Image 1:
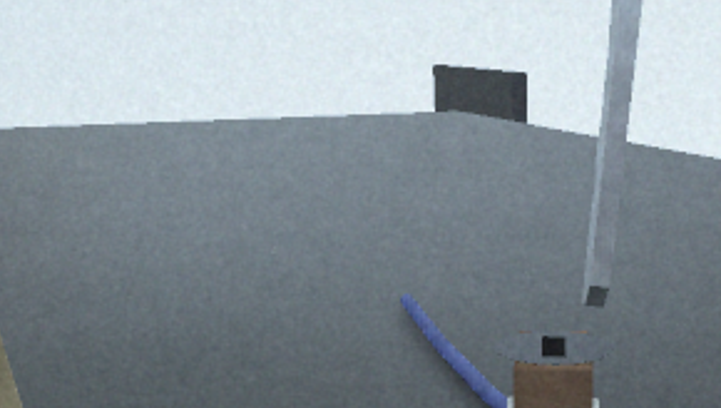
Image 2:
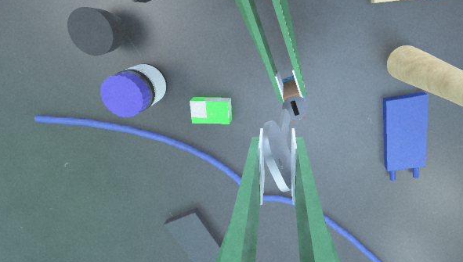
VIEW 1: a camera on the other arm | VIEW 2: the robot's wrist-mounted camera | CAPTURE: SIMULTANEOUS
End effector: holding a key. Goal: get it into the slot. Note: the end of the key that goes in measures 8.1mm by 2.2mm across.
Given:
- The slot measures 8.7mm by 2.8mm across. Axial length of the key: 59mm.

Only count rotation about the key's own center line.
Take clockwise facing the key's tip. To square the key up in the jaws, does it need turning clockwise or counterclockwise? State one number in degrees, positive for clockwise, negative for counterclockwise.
-23

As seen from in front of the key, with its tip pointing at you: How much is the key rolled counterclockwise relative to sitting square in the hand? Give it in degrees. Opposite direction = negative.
-23

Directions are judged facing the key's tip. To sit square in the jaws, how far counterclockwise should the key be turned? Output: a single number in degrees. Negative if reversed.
23

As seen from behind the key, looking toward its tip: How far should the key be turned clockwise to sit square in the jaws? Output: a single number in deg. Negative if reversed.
23

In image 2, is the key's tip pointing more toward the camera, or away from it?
away
